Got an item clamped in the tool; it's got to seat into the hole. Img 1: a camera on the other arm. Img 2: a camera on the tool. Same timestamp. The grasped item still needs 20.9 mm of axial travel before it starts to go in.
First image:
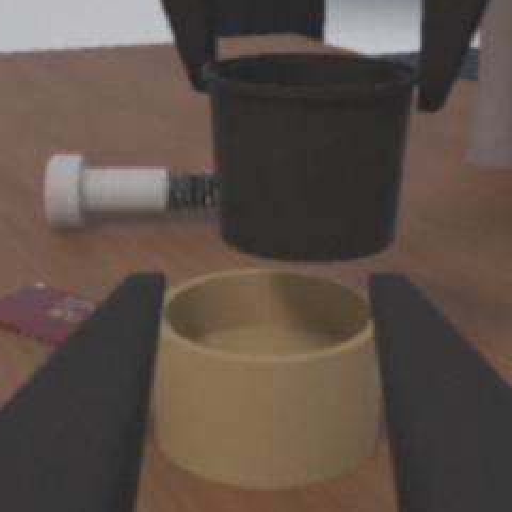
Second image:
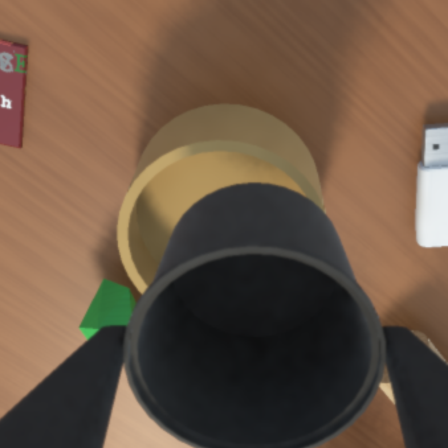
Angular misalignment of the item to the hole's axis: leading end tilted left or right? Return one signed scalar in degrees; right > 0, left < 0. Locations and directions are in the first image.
0
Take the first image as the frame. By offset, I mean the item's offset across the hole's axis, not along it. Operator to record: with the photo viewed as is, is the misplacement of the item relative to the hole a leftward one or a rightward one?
Rightward
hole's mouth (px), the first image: [267, 310]
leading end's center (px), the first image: [307, 232]
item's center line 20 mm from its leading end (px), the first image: [308, 155]
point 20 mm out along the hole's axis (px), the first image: [268, 236]
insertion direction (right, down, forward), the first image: [-0.01, 0.95, 0.31]
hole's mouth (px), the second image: [223, 242]
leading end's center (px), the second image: [254, 264]
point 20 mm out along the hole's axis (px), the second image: [220, 277]
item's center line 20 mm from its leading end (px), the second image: [254, 307]
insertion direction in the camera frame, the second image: [-0.01, -0.50, 0.86]
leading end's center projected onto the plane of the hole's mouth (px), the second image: [255, 228]
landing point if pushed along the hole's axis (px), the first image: [305, 309]
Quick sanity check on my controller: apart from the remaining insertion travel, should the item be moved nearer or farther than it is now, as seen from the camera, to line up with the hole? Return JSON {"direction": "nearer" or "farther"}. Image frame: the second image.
{"direction": "farther"}
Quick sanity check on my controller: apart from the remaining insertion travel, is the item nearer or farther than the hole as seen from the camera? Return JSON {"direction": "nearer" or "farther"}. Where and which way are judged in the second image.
{"direction": "nearer"}
